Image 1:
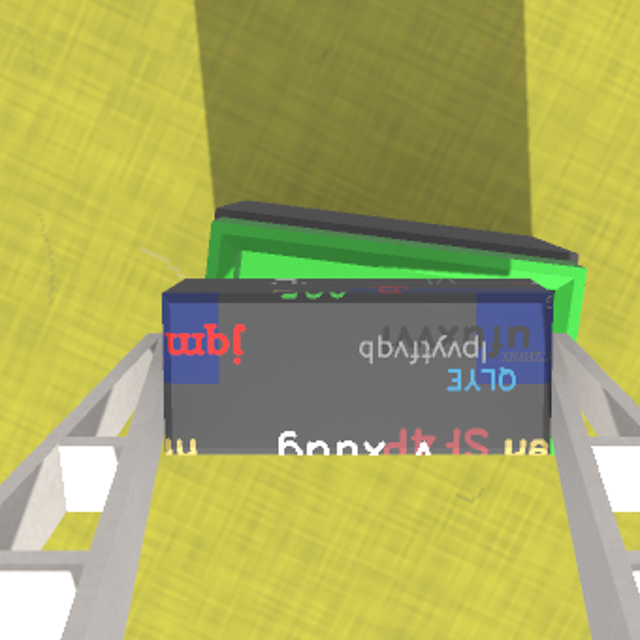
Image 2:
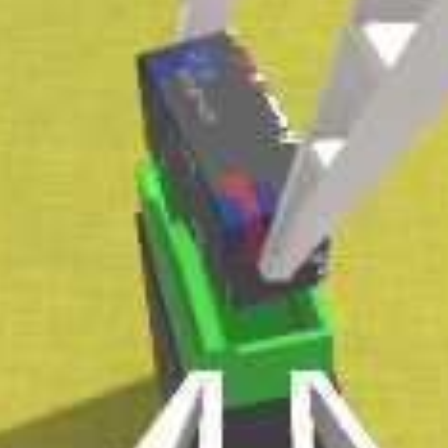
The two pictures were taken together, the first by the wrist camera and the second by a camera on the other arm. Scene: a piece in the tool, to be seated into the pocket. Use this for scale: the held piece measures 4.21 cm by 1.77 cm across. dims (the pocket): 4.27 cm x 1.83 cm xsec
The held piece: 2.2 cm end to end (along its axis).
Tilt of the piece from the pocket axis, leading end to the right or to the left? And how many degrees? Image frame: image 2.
0°
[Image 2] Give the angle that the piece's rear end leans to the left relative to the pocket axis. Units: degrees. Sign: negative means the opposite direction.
0
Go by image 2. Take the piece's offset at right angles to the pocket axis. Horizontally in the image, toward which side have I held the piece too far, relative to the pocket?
The right.
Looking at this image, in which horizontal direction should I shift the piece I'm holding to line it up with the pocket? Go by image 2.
To the left.
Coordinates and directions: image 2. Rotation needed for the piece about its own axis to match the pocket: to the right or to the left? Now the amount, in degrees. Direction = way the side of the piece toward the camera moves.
Left, 7°
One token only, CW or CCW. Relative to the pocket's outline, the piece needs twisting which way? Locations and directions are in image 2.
CW
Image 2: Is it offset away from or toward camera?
Toward
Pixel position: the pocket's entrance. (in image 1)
[387, 339]
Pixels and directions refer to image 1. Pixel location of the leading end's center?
[357, 349]
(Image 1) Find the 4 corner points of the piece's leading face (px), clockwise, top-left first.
[194, 285], [520, 285], [518, 412], [196, 412]
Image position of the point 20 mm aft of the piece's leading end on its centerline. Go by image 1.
[357, 373]
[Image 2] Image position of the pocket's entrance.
[229, 243]
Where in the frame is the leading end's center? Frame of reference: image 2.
[233, 214]
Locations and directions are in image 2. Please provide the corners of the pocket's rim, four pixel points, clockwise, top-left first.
[156, 170], [251, 152], [309, 323], [205, 344]
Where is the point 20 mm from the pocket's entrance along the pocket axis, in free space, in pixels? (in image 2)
[224, 163]
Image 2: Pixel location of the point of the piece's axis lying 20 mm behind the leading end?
[228, 127]
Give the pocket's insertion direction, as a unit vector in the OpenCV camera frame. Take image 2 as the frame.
[0.03, 0.59, 0.81]
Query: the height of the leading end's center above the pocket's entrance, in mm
11.6 mm
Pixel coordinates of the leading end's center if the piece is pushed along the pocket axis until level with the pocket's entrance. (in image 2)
[235, 259]
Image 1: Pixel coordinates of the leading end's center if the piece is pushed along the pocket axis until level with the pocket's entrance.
[357, 337]
